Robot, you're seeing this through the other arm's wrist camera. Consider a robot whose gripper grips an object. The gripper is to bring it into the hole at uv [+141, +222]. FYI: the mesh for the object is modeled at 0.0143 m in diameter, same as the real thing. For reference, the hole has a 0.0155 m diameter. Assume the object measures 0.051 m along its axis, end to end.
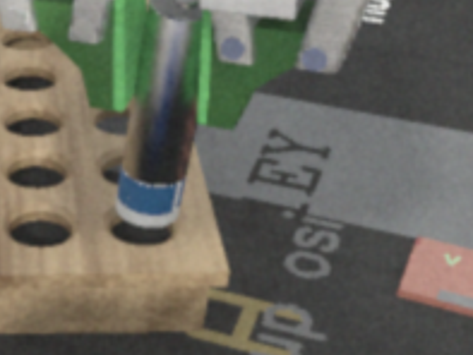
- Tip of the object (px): (146, 209)
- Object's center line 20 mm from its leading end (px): (160, 133)
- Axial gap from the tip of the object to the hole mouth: 12.1 mm
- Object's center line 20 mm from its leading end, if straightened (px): (154, 133)
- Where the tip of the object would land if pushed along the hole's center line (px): (142, 251)

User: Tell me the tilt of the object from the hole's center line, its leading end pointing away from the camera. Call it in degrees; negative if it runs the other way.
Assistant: 0

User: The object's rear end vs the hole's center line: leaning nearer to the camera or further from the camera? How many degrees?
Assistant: 0 degrees

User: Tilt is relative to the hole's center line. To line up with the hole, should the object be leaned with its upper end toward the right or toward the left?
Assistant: Its upper end should be leaned toward the left.

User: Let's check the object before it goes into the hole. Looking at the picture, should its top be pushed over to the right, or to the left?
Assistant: Left

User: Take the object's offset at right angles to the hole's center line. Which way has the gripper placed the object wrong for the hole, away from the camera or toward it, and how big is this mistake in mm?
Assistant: Toward the camera, 11.5 mm.

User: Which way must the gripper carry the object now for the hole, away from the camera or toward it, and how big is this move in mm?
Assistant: Away from the camera, 11.5 mm.
